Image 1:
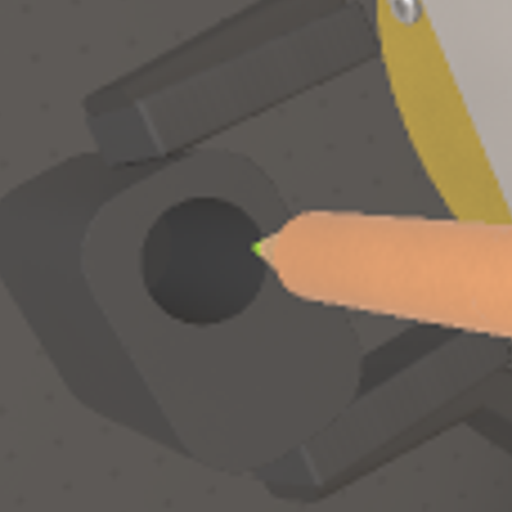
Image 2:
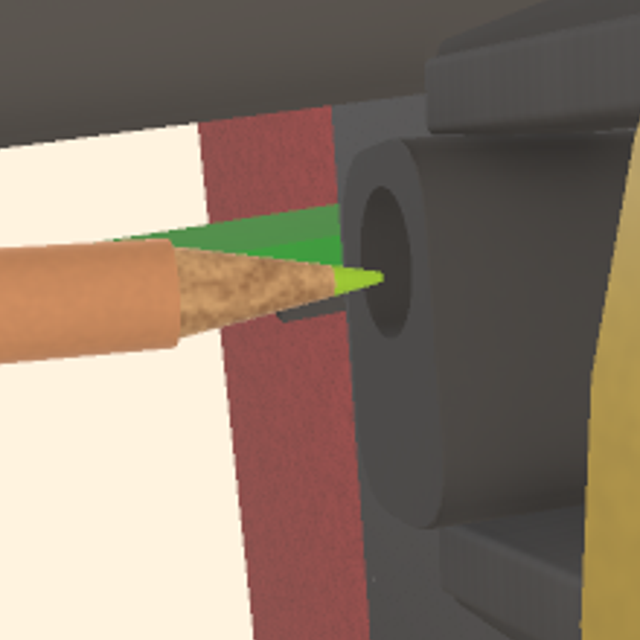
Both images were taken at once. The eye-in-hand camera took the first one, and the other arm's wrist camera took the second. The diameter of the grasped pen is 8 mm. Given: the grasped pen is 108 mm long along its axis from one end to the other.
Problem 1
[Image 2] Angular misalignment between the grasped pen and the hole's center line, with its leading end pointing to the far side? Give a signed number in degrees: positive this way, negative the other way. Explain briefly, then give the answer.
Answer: Leading end at (380, 277)
20 mm back along its center line: (116, 297)
If it were straight, that would be at (116, 297)
The difference has a component of 0.0 px to the near side
At about 1.52 px/mm, that's 0.0 / 1.52 = 0.0 mm
Its tail end leans asin(0.0 / 20) = 0° that way
Answer: 0
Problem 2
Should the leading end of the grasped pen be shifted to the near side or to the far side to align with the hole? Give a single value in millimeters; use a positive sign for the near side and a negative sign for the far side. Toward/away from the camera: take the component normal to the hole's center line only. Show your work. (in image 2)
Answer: Image 2: leading end at (380, 277), hole at (384, 262)
Image 1: leading end at (257, 247), hole at (205, 261)
Let g be the gap along the axis, d the offset away from image 2's camera, and s the offset downward in image 2
s ≈ 1.1 mm
In image 2 it looks 0.4 mm out along the axis: 0.94 g + 0.33 d = 0.4
In image 1 it looks 4.7 mm out along the axis: 0.3 g - 0.73 d + 0.61 s = 4.7
Solving: g = 2.1 mm, d = -4.7 mm
Answer: -4.7
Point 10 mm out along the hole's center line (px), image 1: (238, 266)
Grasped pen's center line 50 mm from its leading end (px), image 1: (481, 277)
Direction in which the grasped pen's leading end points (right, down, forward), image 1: [-0.53, -0.04, 0.85]
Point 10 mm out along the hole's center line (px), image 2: (265, 271)
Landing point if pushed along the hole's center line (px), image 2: (405, 275)
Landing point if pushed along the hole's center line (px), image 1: (250, 246)
